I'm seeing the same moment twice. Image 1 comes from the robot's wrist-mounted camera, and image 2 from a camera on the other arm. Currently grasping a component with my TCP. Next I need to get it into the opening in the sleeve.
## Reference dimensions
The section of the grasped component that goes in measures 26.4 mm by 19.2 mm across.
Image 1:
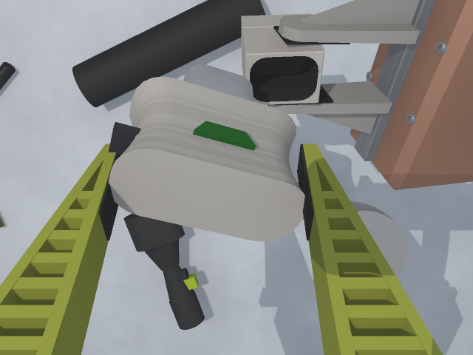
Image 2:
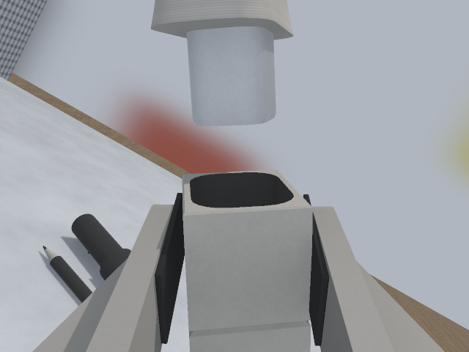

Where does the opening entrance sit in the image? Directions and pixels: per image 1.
(283, 79)

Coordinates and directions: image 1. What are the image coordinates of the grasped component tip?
(216, 89)

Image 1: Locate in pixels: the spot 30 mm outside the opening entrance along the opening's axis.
(293, 122)

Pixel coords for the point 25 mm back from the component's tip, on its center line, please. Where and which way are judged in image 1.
(214, 129)

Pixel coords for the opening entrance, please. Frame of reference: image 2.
(238, 187)

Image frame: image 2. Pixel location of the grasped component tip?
(236, 120)

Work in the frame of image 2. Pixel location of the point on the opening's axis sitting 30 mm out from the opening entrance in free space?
(235, 41)

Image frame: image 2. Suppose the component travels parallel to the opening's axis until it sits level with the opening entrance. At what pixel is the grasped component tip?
(237, 161)

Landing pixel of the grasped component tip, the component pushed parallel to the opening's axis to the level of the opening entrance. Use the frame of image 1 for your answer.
(216, 75)

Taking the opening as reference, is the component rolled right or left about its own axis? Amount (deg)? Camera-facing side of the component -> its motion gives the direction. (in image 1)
Right, 20 deg

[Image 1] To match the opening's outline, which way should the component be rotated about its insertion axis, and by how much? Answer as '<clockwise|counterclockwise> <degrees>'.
counterclockwise 20

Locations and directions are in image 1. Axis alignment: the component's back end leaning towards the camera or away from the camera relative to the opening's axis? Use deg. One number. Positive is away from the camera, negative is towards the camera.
1

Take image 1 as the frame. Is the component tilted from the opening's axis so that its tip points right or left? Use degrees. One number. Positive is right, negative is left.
2

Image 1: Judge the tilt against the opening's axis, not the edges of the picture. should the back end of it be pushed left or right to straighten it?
right

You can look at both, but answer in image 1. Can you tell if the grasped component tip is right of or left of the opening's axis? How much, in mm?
Left, 27 mm

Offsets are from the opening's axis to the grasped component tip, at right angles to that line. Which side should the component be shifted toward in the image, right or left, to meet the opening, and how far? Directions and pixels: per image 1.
Right, 27 mm

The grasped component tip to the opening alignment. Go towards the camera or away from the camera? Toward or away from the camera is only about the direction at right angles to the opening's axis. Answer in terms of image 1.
Away

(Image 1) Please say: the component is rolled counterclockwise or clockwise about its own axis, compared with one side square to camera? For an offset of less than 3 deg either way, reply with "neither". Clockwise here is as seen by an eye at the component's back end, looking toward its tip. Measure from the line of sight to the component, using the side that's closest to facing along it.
Clockwise

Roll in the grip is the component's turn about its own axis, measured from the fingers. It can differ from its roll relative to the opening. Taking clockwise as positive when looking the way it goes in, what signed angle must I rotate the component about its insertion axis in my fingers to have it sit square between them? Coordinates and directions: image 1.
-19°

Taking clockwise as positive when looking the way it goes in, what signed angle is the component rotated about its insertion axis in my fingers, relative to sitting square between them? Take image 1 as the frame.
19°
